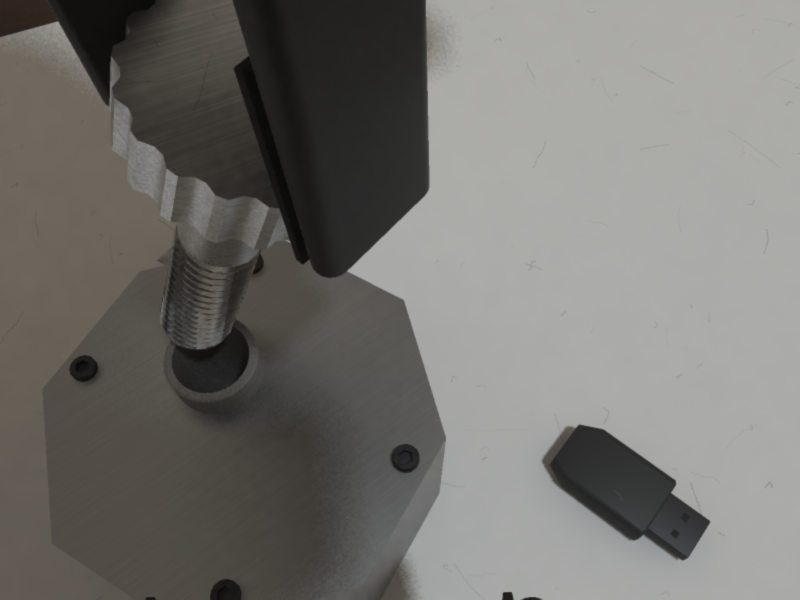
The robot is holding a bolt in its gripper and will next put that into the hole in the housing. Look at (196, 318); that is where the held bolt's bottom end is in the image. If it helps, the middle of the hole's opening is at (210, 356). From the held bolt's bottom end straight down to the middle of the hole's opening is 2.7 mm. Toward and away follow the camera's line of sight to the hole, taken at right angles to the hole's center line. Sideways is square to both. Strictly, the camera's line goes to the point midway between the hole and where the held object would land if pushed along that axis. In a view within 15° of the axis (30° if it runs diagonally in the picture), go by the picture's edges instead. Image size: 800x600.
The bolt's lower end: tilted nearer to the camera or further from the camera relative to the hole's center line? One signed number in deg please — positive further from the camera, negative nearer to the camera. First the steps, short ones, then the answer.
Lower end at (196, 318)
50 mm back along its center line: (230, 197)
If it were straight, that would be at (120, 184)
The difference has a component of 48.8 px nearer to the camera
At about 4.93 px/mm, that's 48.8 / 4.93 = 9.9 mm
Its upper end leans asin(9.9 / 50) = 11° that way, so its lower end points further from the camera
Final answer: 11

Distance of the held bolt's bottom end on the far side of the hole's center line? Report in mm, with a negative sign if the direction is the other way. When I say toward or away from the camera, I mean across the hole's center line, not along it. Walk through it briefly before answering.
Lower end at (196, 318), hole at (210, 356)
Gap along the axis ≈ 2.7 mm
Pushed straight in, it lands at (199, 323)
Its miss has a component of 34.2 px further from the camera
Scale that way ≈ 4.0 px/mm
Offset = 34.2 / 4.0 = 8.6 mm
Final answer: 8.6

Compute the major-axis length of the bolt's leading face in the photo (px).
68 px

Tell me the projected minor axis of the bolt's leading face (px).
60 px

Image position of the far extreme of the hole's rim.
(193, 327)

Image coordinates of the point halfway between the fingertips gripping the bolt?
(260, 143)

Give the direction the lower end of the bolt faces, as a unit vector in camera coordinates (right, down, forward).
[-0.33, 0.42, 0.84]
